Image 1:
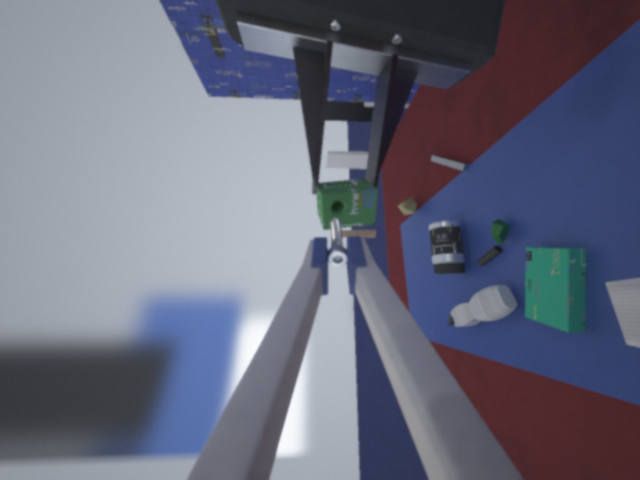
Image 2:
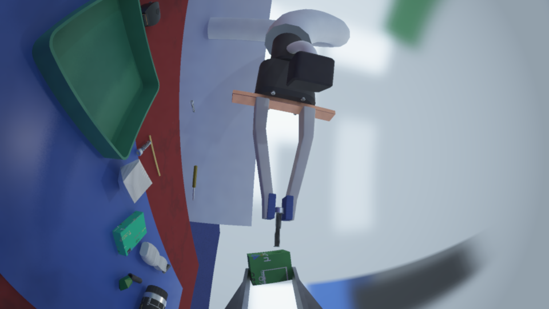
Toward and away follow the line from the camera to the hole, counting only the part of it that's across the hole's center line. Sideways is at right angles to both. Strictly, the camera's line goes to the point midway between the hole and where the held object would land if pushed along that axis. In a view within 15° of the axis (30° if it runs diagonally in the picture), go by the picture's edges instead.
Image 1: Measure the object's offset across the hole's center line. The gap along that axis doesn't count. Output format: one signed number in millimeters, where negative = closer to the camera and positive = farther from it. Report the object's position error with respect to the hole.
6
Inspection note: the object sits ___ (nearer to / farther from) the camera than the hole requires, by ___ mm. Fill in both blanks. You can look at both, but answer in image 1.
Farther from, 6 mm
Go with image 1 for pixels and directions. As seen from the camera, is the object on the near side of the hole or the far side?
far
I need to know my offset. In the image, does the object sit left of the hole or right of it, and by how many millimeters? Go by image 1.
Left of it, 6 mm
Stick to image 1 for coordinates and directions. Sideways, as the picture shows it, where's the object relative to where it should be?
Too far left
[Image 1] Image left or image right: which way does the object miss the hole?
Image left
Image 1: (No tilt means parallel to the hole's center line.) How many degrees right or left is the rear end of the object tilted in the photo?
11° left.
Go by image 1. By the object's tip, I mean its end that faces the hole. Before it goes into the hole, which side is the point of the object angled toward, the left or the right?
It's angled toward the right.
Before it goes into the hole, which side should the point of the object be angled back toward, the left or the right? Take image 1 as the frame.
It should be angled back toward the left.
